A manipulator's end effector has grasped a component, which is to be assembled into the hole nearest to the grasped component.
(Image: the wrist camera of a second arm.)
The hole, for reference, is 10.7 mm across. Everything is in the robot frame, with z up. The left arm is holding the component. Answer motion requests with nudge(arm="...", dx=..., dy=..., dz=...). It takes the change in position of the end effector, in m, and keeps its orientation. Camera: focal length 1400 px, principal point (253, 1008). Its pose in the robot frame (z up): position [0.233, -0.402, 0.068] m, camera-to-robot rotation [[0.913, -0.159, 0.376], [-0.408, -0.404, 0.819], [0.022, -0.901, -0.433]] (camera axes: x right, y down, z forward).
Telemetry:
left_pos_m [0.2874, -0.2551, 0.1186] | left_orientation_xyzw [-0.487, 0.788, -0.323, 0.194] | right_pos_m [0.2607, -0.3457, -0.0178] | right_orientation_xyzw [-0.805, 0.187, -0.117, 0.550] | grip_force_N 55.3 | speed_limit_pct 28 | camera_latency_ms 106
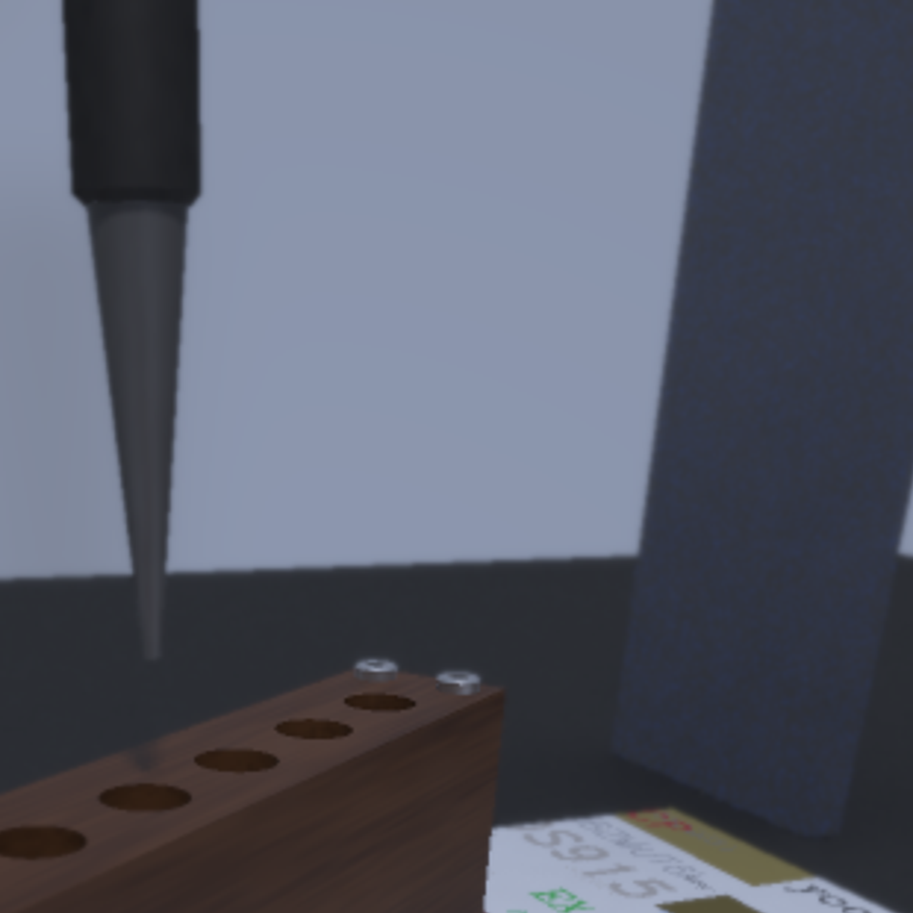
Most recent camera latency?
106 ms
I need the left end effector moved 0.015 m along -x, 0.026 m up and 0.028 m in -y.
nudge(arm="left", dx=-0.0150, dy=-0.0280, dz=0.0260)
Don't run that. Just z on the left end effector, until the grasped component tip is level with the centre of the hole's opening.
nudge(arm="left", dx=0.0000, dy=0.0000, dz=-0.0157)
